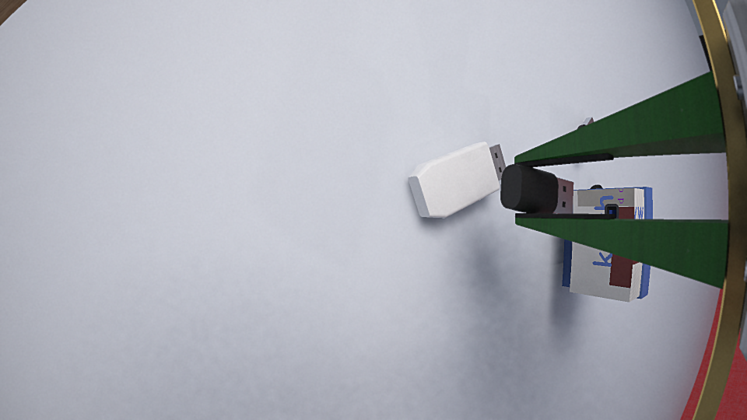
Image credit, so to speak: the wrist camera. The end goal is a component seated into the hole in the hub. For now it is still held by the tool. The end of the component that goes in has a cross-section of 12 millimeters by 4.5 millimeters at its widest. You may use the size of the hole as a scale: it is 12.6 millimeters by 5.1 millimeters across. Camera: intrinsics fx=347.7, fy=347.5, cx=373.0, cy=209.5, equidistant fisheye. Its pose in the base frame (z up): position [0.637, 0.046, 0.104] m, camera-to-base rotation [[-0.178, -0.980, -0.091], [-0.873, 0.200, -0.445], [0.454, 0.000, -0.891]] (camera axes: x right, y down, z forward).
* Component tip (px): (568, 199)
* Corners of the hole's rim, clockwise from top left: (606, 206), (616, 206), (616, 234), (606, 234)
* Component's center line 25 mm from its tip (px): (521, 188)
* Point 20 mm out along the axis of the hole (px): (593, 221)
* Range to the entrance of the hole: 17.0 cm
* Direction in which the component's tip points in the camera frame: [0.92, 0.11, 0.37]
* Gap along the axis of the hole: 44.7 mm
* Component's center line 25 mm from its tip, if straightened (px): (527, 197)
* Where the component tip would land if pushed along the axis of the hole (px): (615, 201)
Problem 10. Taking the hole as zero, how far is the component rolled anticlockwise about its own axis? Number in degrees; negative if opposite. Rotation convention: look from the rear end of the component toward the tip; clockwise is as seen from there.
0
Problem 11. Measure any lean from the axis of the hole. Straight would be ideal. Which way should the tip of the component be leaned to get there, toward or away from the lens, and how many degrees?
Away from the lens, 5°
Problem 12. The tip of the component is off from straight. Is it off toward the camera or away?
toward
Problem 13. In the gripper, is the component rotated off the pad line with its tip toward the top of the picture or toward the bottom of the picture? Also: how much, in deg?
Down, 6°
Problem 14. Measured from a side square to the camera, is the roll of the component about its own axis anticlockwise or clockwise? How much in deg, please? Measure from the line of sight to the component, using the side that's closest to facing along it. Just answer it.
Anticlockwise, 11°
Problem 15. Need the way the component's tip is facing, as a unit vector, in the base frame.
[-0.30, -0.95, 0.09]
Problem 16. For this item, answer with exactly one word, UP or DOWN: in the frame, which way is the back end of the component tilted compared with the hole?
UP
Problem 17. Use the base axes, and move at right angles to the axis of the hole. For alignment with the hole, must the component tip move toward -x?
Yes
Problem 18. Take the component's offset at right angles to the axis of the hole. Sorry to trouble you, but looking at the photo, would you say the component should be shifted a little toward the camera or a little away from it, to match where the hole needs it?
away
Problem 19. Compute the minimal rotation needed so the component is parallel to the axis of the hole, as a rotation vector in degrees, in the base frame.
[5, -1, 6]
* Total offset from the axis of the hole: 8.9 mm
